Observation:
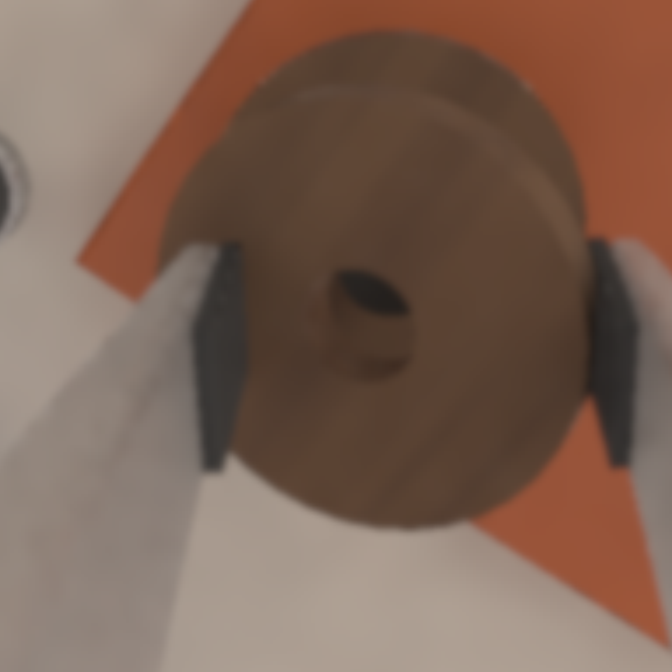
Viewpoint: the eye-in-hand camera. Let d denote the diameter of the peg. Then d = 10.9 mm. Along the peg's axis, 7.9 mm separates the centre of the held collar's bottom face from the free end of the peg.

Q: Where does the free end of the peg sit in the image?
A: (391, 266)
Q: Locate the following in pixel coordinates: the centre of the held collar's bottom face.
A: (382, 304)
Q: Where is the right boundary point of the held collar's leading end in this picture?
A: (601, 346)
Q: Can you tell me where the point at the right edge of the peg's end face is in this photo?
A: (444, 268)
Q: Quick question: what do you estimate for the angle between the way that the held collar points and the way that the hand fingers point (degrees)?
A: 21
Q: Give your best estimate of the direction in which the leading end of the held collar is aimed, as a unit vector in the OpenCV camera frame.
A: [0.36, -0.36, 0.86]
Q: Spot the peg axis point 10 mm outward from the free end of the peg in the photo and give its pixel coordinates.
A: (390, 296)
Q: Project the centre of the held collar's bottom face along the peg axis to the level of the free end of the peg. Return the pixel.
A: (383, 280)
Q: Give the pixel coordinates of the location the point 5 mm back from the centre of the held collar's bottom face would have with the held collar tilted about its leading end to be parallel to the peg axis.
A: (381, 320)
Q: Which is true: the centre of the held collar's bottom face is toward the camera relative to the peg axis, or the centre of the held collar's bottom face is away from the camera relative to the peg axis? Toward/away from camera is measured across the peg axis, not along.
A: Away
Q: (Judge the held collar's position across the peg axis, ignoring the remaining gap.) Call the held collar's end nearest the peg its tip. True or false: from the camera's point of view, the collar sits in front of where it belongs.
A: False
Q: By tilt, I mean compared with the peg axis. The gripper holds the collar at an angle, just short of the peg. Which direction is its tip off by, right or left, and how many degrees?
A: Right, 21 degrees
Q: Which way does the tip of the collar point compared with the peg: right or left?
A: Right
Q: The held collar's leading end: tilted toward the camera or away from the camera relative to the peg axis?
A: Toward
